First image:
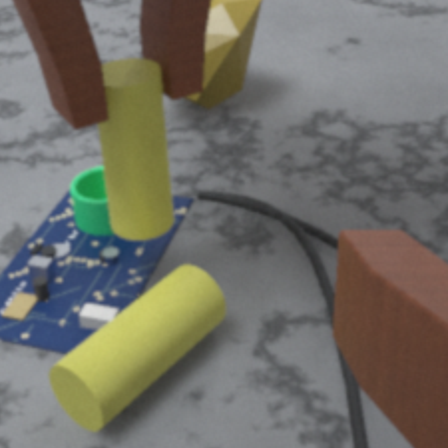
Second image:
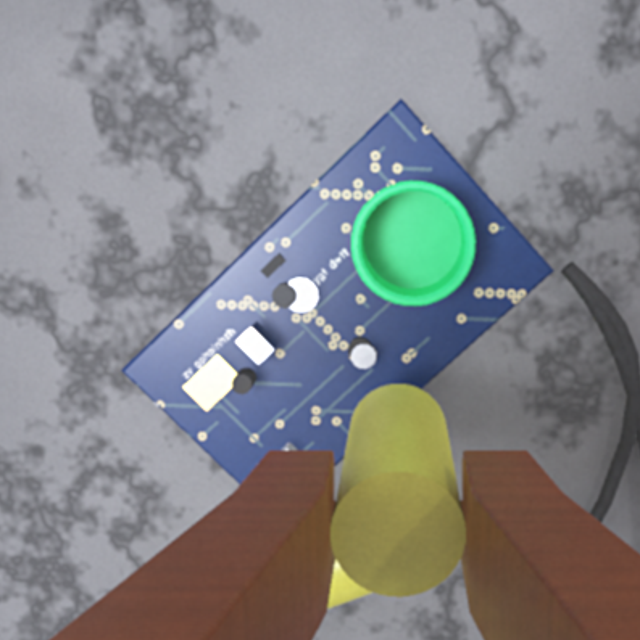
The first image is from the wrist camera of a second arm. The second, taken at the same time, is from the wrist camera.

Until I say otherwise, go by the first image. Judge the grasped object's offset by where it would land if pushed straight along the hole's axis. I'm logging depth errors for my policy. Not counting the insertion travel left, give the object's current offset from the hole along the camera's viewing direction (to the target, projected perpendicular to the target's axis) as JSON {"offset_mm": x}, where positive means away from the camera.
{"offset_mm": -34.2}
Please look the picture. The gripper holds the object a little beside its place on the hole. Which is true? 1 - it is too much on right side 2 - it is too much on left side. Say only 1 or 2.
1
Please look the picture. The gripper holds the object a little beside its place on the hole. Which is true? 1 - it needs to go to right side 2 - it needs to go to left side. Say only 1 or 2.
2
